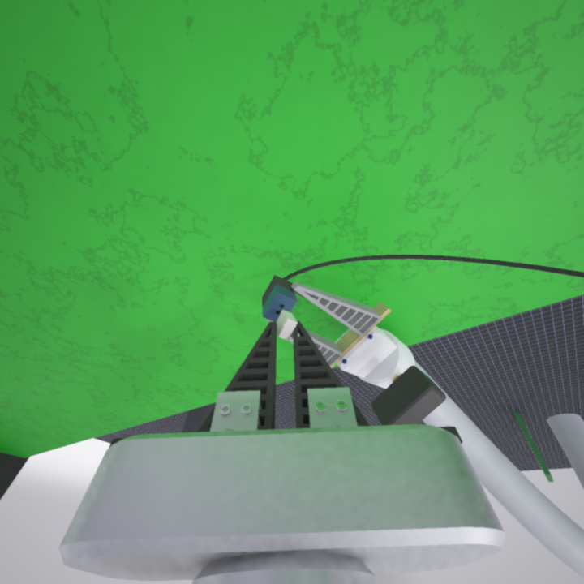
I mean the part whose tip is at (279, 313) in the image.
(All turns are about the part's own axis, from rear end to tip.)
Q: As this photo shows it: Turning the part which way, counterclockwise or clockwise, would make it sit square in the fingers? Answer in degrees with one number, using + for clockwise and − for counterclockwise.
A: -28

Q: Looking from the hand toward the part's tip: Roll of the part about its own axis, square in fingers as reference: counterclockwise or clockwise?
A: Clockwise

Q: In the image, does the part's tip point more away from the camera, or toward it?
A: Away
